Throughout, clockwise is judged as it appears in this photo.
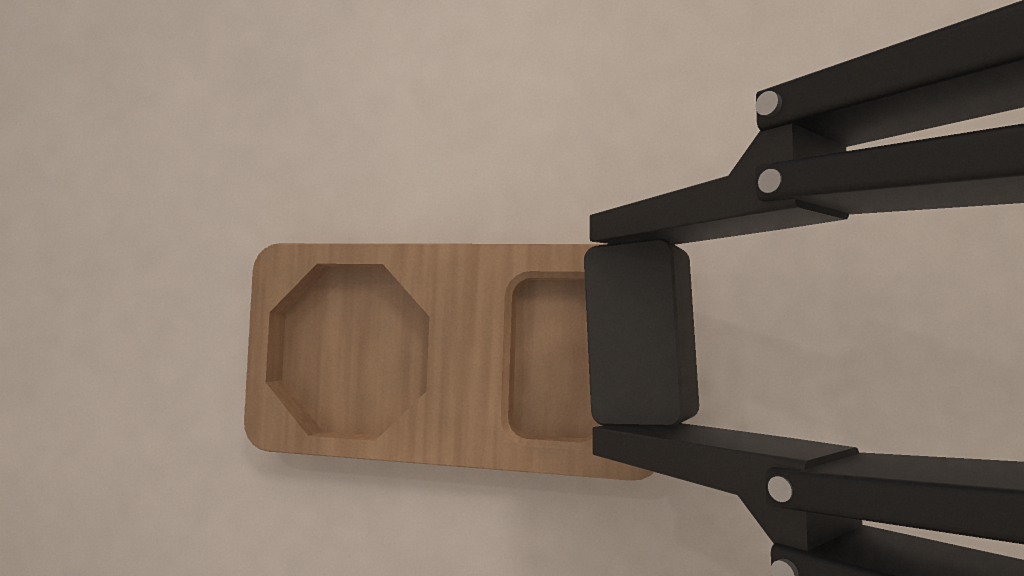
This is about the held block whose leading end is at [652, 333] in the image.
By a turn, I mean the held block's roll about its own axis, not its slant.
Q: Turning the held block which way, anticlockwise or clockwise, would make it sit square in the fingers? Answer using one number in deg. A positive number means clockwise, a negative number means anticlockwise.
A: 2
